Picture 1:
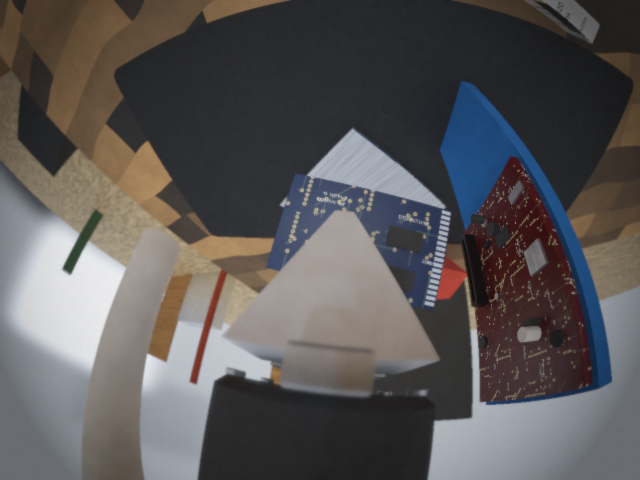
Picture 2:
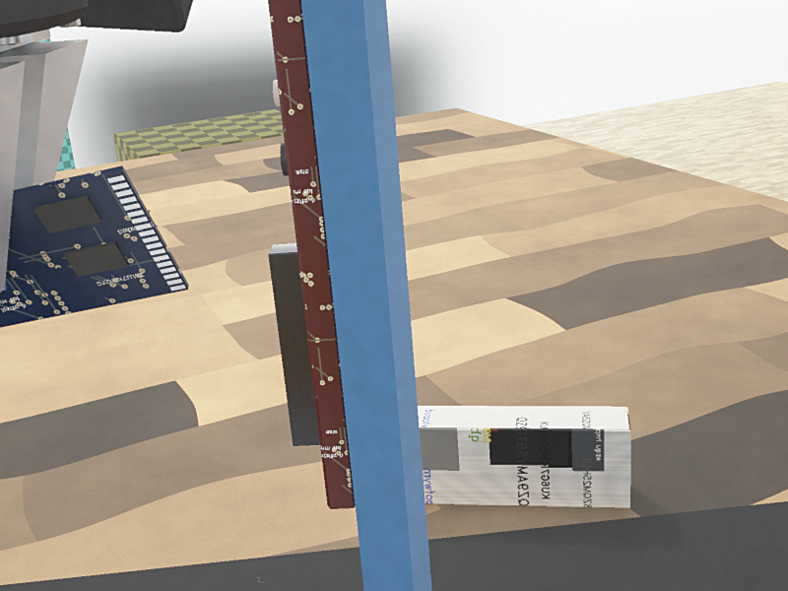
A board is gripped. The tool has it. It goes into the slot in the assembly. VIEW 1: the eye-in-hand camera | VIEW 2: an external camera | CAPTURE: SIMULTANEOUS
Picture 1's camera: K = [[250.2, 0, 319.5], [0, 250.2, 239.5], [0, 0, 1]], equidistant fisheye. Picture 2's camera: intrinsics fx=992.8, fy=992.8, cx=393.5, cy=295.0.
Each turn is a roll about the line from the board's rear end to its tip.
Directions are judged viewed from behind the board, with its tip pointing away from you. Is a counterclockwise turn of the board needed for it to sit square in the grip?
Yes
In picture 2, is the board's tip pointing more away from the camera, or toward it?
Toward
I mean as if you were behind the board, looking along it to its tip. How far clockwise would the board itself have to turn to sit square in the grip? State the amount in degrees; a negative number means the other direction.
-24
